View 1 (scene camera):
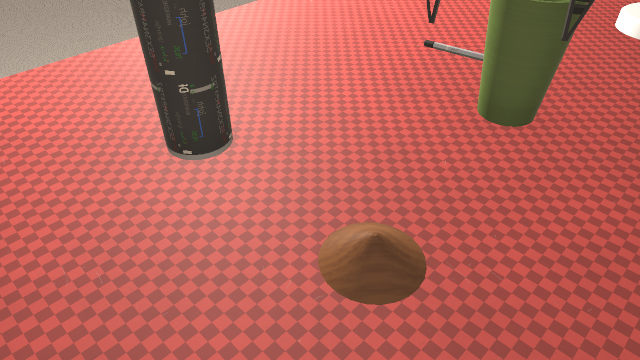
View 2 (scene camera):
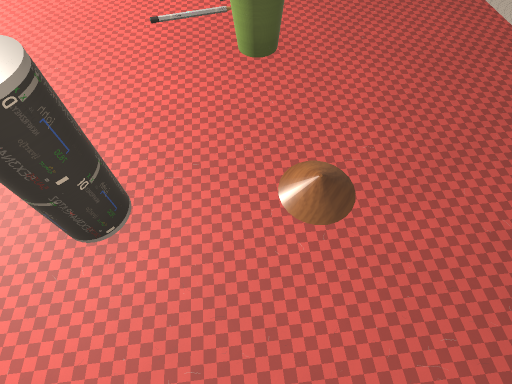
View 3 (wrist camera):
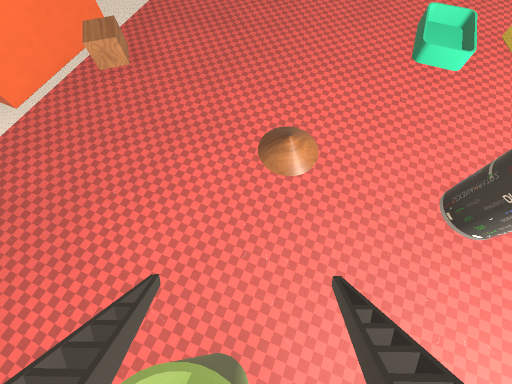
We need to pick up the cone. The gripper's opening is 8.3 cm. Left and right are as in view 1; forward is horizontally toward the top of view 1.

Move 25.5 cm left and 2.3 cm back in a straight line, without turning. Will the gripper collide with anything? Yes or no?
Yes
